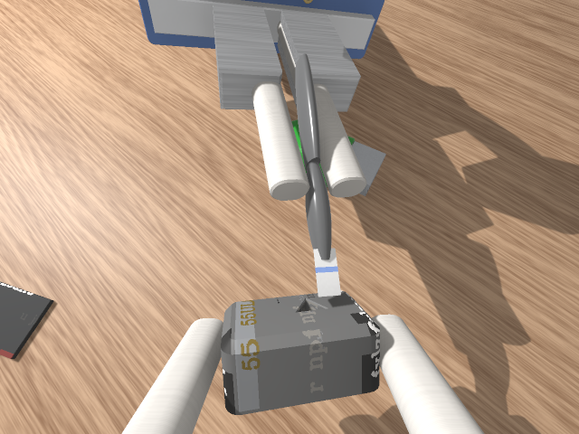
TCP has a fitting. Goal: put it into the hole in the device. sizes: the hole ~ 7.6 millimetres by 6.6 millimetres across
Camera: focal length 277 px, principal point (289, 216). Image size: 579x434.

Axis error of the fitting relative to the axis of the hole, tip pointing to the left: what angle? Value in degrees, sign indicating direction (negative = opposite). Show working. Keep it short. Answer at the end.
Tip at (327, 296)
50 mm back along its center line: (308, 129)
If it were straight, that would be at (324, 92)
The difference has a component of 15.6 px to the left
At about 3.71 px/mm, that's 15.6 / 3.71 = 4.2 mm
Its tail end leans asin(4.2 / 50) = 5° that way, so its tip points to the right
=> -5

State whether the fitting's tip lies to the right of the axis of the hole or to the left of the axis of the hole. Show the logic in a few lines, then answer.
Tip at (327, 296), hole at (309, 305)
Gap along the axis ≈ 2.7 mm
Pushed straight in, it lands at (327, 306)
Its miss has a component of 17.6 px to the right
Scale that way ≈ 3.86 px/mm
Offset = 17.6 / 3.86 = 4.6 mm
=> Right

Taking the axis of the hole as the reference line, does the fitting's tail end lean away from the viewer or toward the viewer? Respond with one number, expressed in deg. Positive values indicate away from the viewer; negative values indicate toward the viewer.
25
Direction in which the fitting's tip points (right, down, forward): [0.08, 0.96, -0.29]
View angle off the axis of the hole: 64°
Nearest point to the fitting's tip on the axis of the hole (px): (309, 296)
